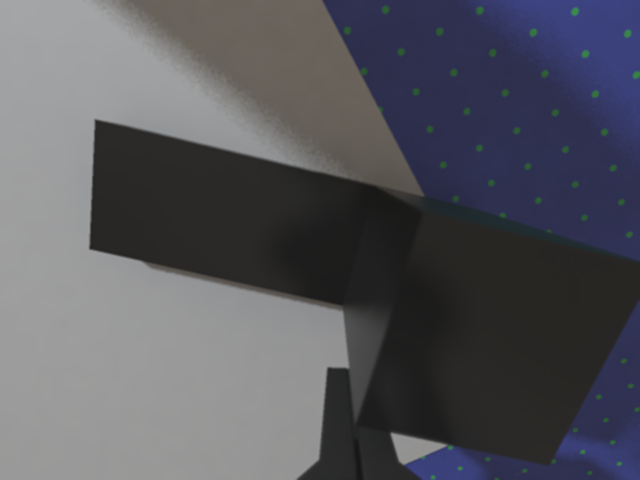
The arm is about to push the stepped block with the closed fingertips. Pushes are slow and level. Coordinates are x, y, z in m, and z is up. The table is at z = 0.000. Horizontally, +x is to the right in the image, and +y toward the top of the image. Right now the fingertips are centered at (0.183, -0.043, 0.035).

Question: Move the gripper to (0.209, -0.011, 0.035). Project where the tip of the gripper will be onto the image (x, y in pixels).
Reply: (429, 313)

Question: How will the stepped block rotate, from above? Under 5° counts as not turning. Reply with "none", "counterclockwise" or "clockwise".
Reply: counterclockwise

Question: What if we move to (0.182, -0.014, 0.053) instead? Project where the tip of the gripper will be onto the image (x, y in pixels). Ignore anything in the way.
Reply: (351, 354)
